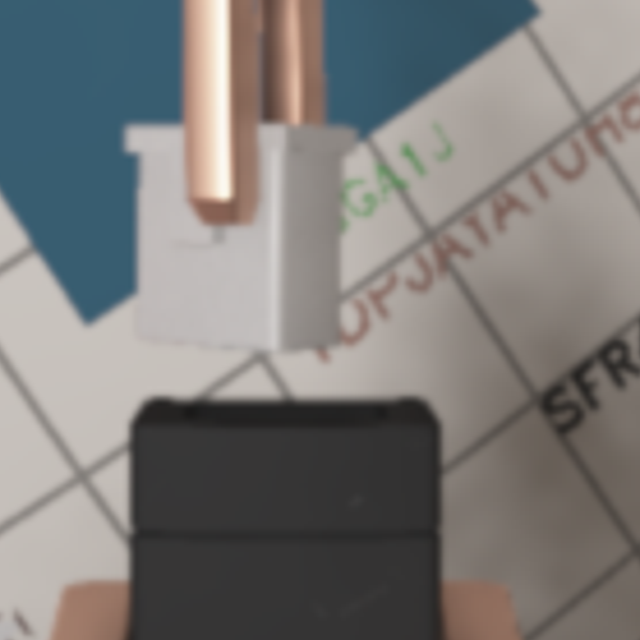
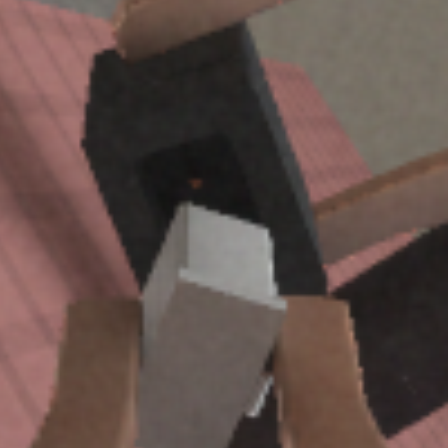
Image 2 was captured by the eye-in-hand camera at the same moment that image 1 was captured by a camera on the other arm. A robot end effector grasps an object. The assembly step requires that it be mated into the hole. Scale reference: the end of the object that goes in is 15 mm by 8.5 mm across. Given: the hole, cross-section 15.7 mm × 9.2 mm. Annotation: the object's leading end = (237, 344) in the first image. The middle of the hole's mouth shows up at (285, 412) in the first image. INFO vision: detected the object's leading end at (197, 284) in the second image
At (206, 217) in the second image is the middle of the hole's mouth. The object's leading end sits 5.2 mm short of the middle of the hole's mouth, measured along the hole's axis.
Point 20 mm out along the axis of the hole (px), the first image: (285, 161)
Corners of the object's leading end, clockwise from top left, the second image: (181, 199), (272, 228), (213, 364), (124, 336)
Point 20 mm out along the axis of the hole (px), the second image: (213, 317)
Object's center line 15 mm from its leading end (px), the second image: (197, 363)
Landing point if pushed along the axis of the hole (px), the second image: (196, 259)
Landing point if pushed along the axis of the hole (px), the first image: (237, 407)

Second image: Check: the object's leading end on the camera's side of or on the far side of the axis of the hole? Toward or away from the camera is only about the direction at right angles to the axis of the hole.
Far side

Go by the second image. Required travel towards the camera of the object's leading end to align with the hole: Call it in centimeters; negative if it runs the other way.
+0.4

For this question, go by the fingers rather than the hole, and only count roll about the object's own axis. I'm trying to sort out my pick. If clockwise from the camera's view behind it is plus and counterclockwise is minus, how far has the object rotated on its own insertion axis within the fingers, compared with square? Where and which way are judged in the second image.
20°

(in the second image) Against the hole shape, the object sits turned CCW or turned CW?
CW

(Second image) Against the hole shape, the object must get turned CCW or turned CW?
CCW

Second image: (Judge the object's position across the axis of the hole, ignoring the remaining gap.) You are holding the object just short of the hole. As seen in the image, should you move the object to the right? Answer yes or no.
Yes

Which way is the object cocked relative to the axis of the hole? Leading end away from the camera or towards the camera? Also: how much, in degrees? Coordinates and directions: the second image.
0 degrees

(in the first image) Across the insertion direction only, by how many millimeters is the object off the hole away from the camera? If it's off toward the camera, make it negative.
+2 mm

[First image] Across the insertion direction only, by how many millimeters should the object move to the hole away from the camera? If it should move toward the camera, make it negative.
-2 mm
